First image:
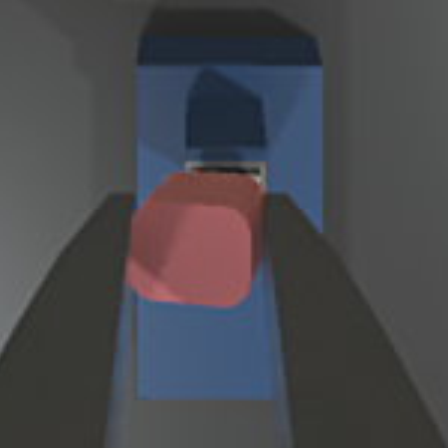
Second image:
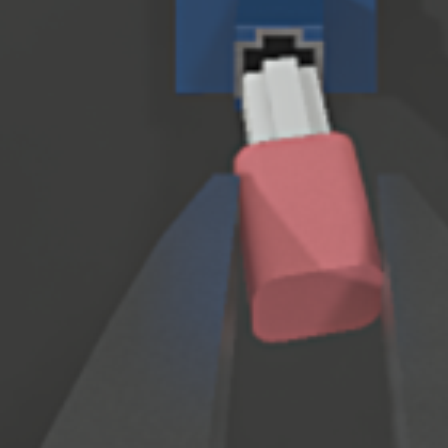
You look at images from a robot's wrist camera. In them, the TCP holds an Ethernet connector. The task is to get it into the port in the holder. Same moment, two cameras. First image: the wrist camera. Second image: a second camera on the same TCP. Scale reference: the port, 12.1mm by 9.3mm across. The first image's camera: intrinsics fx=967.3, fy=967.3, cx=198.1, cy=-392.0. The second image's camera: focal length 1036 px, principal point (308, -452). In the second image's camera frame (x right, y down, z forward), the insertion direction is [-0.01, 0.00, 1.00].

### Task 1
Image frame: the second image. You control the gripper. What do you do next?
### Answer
Tilt the Ethernet connector's rear end 10° left and 19° to the near side, pivoting on its tip. Shift the Ethernet connector 0.9 mm to the near side. Then guide it straight in.
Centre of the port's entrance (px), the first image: (226, 187)
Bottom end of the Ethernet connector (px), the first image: (226, 194)
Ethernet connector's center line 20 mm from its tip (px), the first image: (207, 224)
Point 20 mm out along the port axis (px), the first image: (228, 263)
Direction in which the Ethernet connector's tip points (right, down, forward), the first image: [0.17, 0.33, 0.93]
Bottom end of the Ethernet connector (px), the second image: (278, 84)
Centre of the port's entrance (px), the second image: (279, 69)
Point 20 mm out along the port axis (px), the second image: (276, 137)
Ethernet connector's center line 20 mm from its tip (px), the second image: (299, 195)
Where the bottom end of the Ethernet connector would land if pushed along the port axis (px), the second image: (279, 74)
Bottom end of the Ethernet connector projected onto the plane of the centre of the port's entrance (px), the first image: (226, 182)
